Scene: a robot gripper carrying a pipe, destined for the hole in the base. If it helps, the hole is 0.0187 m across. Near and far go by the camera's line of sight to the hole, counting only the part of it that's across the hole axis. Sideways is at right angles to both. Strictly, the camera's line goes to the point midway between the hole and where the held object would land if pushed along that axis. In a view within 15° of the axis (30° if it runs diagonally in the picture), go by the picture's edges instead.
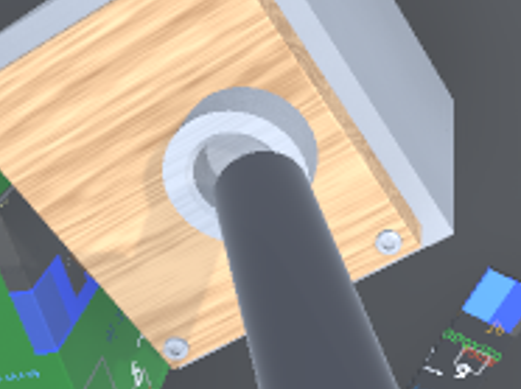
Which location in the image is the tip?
[262, 194]

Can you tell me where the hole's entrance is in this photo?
[236, 179]

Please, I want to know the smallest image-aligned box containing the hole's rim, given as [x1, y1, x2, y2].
[191, 139, 280, 218]

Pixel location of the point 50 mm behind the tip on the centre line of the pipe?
[318, 363]

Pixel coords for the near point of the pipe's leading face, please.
[279, 152]

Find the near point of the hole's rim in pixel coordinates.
[252, 143]

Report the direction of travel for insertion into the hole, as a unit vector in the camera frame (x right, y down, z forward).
[0.00, -0.48, 0.88]

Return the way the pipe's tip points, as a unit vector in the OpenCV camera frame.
[-0.32, -0.50, 0.81]

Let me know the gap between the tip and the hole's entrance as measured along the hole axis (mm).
27.0 mm

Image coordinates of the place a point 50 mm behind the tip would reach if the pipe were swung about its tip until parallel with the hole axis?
[195, 359]

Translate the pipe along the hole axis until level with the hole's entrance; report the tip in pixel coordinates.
[285, 136]

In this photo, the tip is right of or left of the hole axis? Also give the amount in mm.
Right, 5.6 mm

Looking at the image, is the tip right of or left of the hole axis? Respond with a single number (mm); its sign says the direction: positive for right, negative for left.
5.6

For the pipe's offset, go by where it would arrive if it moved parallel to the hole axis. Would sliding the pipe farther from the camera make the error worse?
No

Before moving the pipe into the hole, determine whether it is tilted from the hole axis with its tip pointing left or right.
Left

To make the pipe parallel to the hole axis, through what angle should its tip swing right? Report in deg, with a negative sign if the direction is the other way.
18
